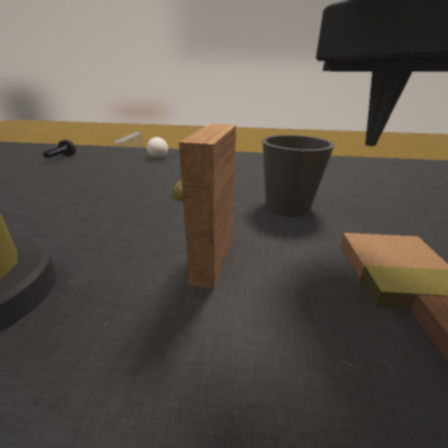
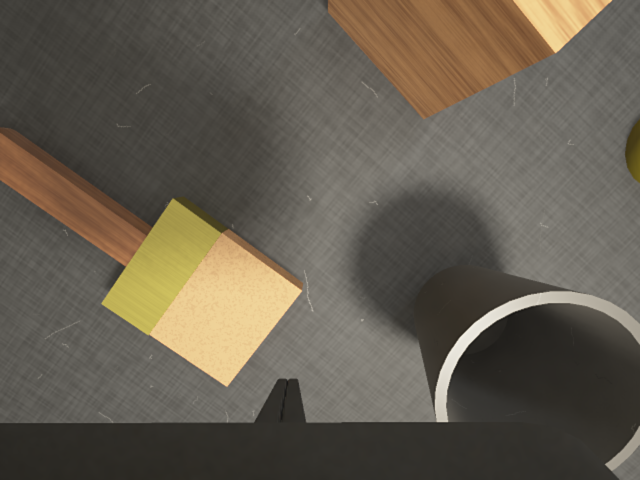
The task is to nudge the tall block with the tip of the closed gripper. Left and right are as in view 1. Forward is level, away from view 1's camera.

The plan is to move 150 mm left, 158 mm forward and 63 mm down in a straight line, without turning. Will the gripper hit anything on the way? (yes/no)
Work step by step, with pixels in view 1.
Path of the gripper's tip: (370, 145) to (191, 164)
Height above the table: 85 mm to 22 mm
After 51 mm, a finger hits the cup at (307, 150).
Answer: yes
